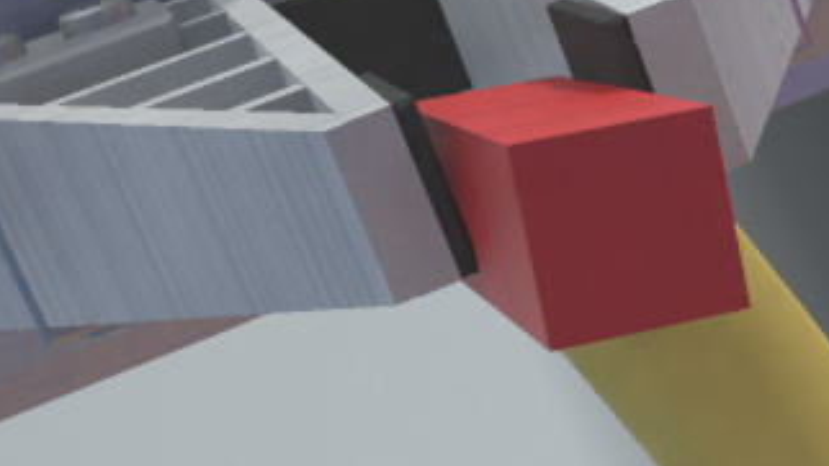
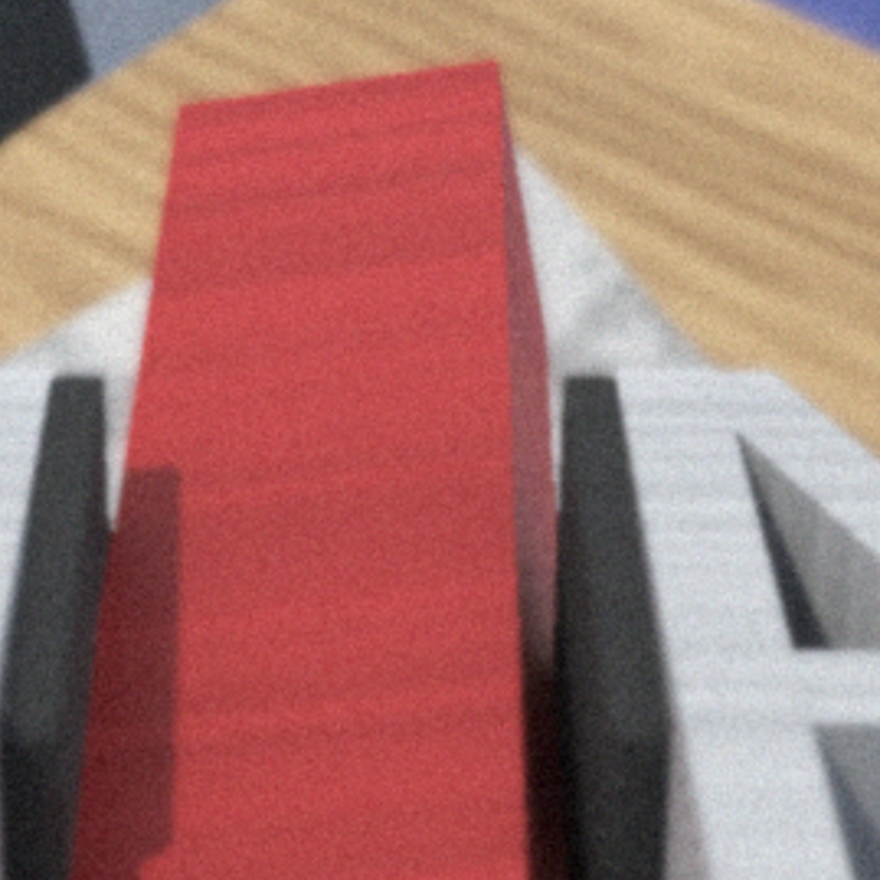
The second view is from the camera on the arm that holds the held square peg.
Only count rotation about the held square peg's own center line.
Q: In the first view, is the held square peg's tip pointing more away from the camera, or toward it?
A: toward
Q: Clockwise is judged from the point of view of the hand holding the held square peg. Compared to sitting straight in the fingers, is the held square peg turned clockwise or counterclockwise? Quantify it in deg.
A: counterclockwise, 10°
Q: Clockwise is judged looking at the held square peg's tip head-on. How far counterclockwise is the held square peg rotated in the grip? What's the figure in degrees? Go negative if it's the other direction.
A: -10
